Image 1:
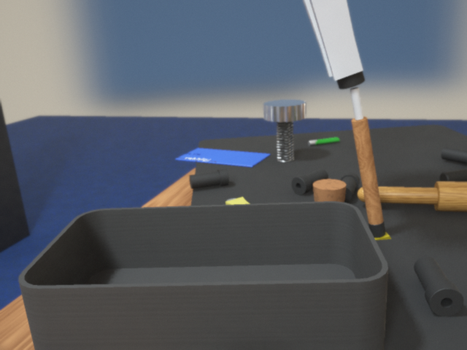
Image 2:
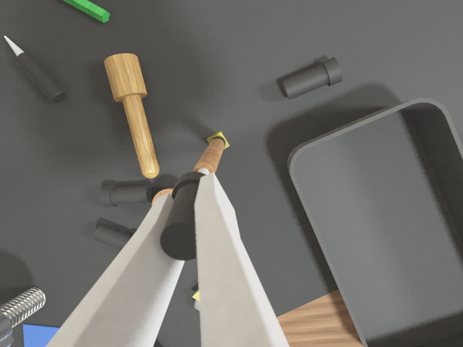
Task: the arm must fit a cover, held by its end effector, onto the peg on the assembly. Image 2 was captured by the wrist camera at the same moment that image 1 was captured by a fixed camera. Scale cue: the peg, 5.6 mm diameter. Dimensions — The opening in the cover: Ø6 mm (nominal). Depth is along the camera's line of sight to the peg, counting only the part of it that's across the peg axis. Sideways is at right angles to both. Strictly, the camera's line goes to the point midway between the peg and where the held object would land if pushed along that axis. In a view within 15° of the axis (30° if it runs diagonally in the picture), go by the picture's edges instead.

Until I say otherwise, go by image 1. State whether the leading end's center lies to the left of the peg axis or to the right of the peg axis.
left
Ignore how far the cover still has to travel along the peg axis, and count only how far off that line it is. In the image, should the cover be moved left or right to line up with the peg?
Right
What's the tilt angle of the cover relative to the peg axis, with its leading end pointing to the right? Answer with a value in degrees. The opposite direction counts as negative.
+6.6
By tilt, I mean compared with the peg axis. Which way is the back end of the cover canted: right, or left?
It's canted left.
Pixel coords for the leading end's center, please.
(352, 84)
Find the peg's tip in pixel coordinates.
(354, 88)
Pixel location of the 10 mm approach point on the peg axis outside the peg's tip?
(351, 73)
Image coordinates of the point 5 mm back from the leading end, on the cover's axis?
(349, 77)
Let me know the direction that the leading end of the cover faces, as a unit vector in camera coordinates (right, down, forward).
[0.35, 0.89, 0.29]
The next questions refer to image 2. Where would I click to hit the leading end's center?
(195, 190)
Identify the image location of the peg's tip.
(197, 186)
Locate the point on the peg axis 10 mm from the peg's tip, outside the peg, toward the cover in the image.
(193, 194)
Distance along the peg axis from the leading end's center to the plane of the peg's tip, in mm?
3 mm
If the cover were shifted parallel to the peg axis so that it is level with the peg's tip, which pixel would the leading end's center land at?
(196, 188)
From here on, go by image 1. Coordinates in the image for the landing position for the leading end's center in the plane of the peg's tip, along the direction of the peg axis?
(352, 88)
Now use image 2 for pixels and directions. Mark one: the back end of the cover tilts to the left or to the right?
right
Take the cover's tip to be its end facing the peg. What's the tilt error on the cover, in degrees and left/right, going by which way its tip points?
5.0° left
